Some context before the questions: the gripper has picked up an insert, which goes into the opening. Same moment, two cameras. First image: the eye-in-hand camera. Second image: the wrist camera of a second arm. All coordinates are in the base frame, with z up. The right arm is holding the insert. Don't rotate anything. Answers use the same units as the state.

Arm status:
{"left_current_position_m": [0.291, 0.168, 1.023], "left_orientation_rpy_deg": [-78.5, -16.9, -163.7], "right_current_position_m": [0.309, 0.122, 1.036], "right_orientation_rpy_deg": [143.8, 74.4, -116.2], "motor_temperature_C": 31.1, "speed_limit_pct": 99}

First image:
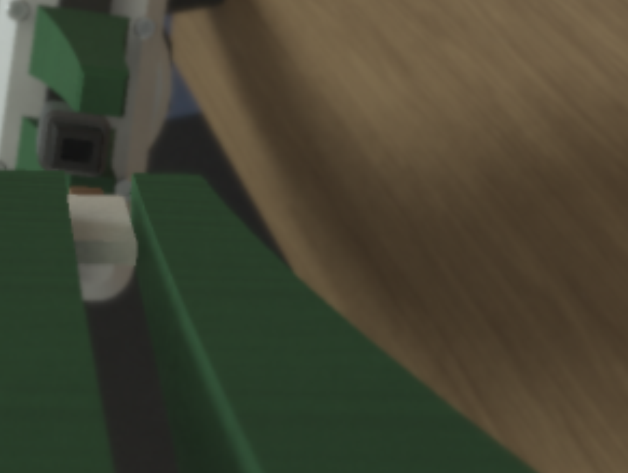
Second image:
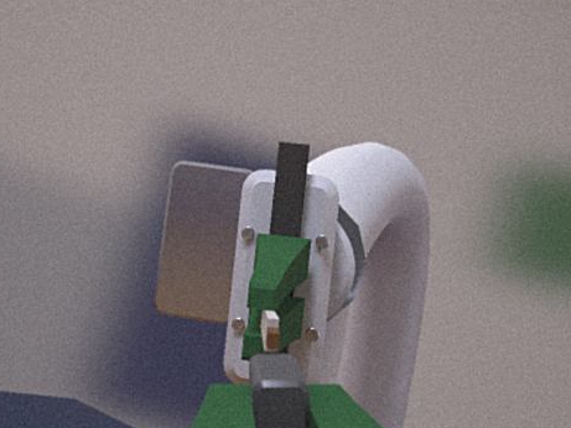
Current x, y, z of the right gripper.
[0.309, 0.122, 1.036]
